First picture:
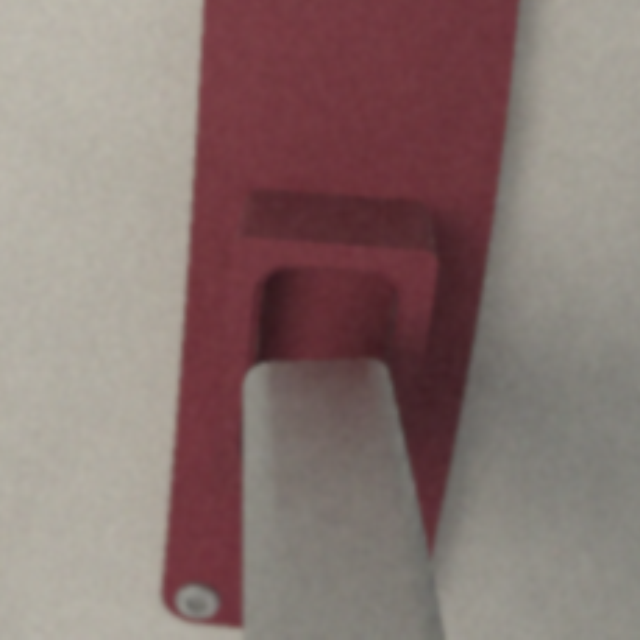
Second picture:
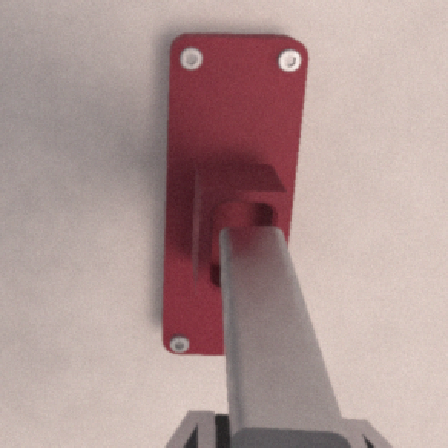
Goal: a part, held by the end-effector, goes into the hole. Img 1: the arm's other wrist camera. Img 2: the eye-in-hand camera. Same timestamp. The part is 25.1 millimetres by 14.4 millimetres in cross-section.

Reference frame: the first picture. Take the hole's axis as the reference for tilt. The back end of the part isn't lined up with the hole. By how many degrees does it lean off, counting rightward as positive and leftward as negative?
+6°
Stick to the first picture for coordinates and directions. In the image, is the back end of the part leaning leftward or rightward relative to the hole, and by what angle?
Rightward, 6°
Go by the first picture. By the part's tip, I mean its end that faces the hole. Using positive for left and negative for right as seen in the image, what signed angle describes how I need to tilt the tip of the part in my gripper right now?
-6°
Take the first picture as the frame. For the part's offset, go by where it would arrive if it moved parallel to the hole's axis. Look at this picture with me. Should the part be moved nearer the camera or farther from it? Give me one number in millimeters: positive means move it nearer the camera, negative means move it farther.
+2.3 mm
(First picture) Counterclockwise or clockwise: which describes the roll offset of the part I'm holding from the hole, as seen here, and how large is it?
Counterclockwise, 5°.
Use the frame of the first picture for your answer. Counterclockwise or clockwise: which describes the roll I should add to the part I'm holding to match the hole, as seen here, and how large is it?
Clockwise, 5°.
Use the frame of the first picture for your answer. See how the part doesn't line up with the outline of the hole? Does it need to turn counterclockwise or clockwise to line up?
clockwise
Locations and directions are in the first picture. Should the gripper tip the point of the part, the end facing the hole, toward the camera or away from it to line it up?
Away from it
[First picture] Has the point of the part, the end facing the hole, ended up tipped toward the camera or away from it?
Toward the camera
